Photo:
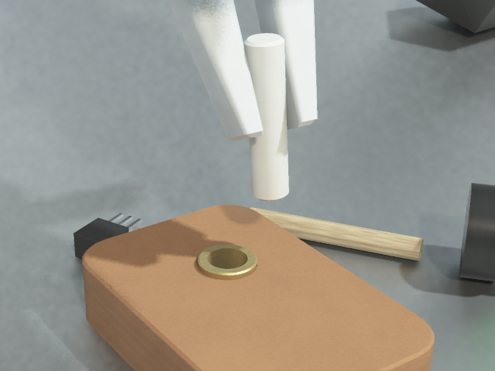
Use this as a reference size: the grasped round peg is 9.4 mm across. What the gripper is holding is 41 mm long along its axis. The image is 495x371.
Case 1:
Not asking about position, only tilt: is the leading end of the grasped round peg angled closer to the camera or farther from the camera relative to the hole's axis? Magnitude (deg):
1° closer

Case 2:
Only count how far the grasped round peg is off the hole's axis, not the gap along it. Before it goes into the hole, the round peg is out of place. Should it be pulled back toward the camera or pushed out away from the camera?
Pulled back

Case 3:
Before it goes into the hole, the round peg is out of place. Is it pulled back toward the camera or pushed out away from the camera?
Pushed out

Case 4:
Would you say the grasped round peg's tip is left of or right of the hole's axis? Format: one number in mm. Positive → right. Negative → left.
10.5

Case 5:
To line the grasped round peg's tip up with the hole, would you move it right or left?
Left

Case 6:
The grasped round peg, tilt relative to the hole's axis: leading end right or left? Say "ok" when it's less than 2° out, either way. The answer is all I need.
Right

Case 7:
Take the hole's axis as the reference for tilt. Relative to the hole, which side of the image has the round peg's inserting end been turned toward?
Right

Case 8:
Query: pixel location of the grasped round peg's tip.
(270, 194)

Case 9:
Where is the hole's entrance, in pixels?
(227, 258)

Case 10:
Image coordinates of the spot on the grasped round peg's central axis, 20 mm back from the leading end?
(267, 120)

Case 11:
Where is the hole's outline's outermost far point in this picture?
(228, 248)

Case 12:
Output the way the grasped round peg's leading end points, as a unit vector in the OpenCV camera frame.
[0.07, 0.89, 0.45]

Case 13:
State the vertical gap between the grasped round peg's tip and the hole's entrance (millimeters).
15.6

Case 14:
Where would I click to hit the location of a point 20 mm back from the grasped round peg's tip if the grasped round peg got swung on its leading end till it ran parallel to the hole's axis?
(272, 121)

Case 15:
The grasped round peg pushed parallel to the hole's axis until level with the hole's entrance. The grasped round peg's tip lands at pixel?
(268, 248)
